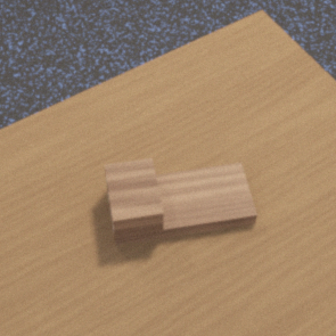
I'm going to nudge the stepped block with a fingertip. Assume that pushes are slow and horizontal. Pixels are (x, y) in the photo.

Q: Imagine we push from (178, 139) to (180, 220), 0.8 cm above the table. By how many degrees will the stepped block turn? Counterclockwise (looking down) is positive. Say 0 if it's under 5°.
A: -43
